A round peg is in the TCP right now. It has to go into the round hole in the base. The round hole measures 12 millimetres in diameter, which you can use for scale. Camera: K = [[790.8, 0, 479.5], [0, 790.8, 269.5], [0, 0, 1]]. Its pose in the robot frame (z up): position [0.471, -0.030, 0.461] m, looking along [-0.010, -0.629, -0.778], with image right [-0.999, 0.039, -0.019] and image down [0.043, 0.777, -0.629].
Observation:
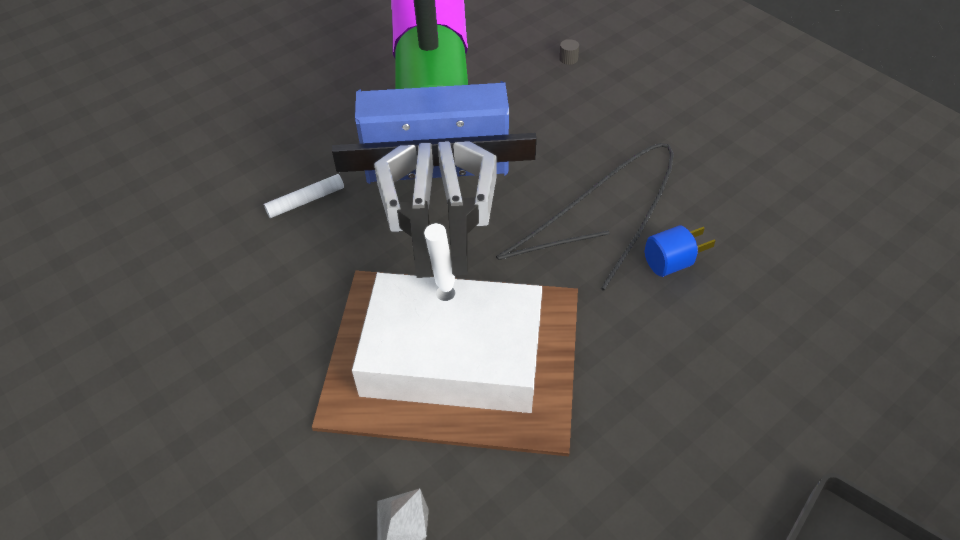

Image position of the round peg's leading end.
(446, 286)

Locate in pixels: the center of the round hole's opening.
(445, 293)

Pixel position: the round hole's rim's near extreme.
(446, 300)

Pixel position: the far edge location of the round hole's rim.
(445, 285)

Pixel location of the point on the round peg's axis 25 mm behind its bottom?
(441, 263)

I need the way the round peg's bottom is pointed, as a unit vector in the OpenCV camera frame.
[0.07, 0.55, 0.83]

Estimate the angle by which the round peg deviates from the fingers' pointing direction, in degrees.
95

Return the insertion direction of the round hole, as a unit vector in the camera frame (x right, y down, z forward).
[0.02, 0.63, 0.78]

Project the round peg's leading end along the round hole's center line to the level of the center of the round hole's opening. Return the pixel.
(446, 293)

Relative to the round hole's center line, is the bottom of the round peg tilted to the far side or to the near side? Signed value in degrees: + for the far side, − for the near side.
5

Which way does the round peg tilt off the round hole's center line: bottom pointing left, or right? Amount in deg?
4° right

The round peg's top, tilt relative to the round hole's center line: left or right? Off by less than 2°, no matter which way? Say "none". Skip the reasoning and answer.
left

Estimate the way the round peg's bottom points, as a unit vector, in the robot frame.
[-0.06, -0.09, -0.99]

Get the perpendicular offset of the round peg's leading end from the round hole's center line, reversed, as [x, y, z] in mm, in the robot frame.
[0.8, 0.0, 0.0]

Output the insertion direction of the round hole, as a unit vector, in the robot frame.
[0.00, 0.00, -1.00]

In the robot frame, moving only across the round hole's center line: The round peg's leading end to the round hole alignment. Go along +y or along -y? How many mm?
0.0 mm

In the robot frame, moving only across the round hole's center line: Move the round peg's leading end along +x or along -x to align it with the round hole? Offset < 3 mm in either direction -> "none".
none

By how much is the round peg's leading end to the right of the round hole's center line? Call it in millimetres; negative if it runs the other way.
0.8
